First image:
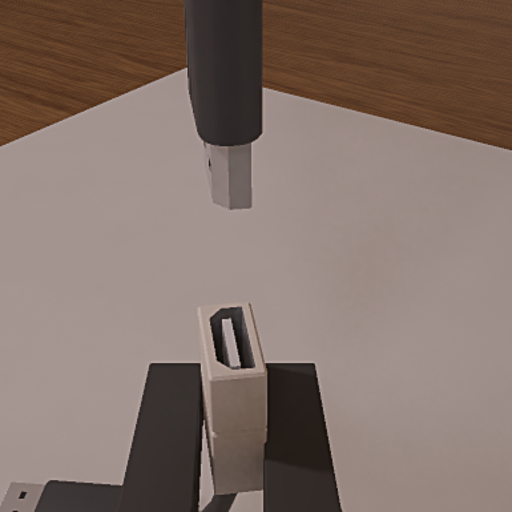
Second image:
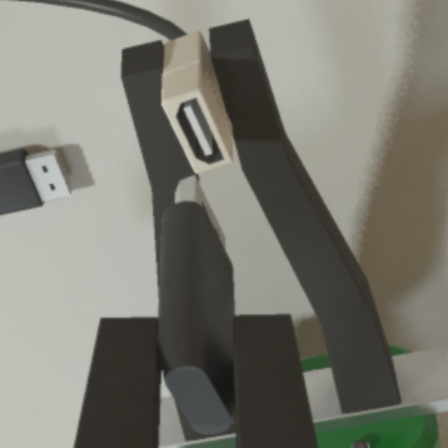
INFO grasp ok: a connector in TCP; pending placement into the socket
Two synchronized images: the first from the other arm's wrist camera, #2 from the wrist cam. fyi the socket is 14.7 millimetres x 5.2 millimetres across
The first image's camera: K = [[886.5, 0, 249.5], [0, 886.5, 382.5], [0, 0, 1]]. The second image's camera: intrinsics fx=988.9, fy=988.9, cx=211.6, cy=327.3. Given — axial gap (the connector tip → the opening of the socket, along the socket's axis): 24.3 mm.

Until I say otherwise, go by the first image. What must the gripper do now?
It's lined up and straight, so guide it straight in.

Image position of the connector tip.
(226, 183)

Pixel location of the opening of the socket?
(230, 337)

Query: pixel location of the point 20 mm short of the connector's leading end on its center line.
(221, 19)

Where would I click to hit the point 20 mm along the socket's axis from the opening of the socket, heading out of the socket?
(227, 213)

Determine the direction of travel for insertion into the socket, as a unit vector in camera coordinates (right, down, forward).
[0.01, 0.76, 0.65]

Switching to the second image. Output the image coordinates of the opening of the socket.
(198, 133)

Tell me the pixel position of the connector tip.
(198, 209)

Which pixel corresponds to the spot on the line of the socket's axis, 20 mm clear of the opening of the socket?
(198, 195)

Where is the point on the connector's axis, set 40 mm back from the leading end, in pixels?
(198, 376)

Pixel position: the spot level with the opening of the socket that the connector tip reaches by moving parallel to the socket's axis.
(198, 133)

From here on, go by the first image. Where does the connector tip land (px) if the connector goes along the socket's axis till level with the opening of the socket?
(230, 337)

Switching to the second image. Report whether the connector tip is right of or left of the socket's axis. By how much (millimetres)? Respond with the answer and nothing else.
0.0 mm
